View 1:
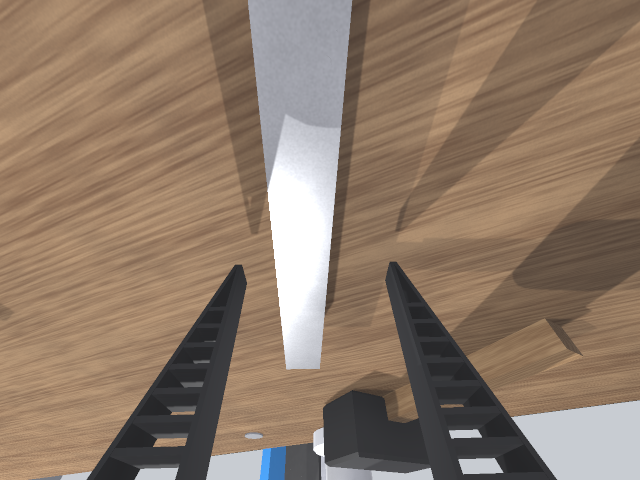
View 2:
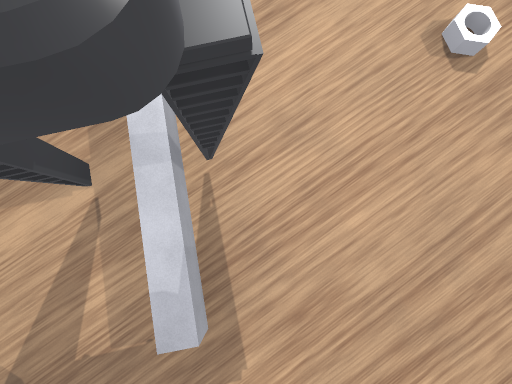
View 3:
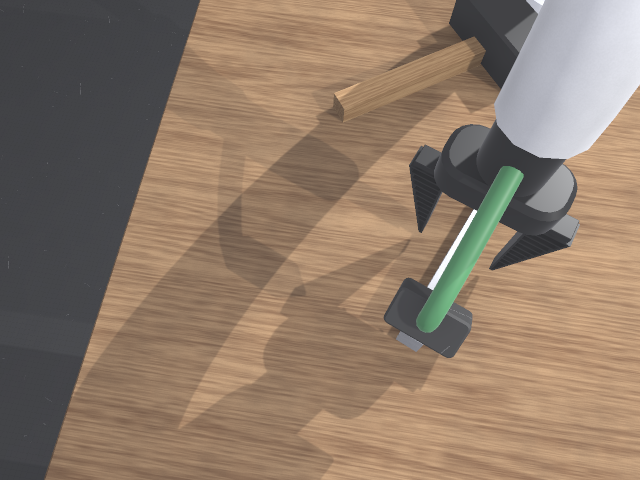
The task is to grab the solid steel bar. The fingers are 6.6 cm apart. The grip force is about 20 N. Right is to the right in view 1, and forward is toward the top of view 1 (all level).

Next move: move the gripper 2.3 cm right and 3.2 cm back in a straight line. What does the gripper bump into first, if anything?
The solid steel bar
